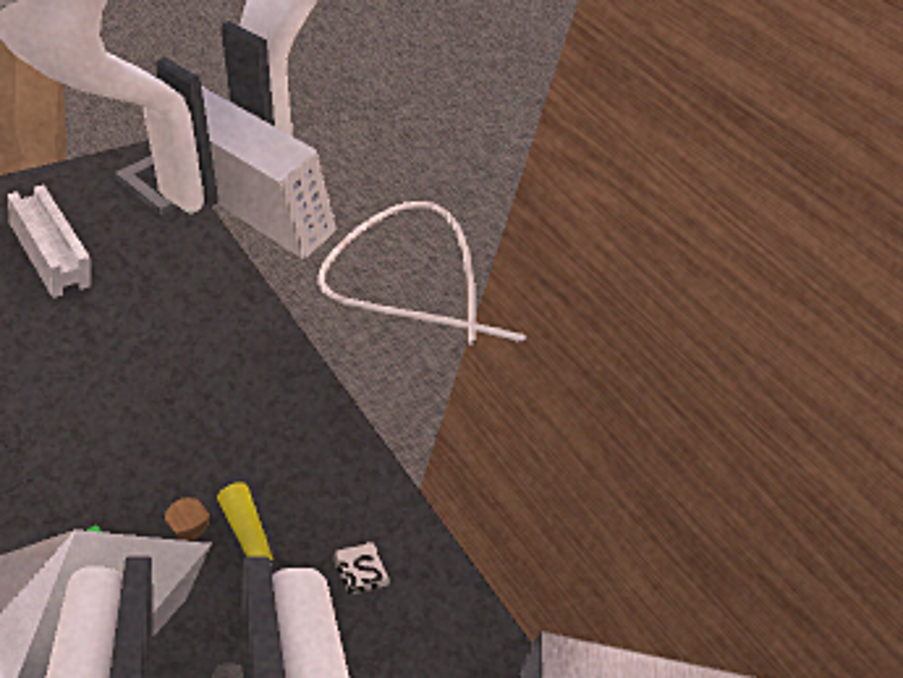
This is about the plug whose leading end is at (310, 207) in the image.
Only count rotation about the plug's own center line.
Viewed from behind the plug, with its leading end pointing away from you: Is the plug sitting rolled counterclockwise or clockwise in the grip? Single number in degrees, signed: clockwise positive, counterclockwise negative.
11
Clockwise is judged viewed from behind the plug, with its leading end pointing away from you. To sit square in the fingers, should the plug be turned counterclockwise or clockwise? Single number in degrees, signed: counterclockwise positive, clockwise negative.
11
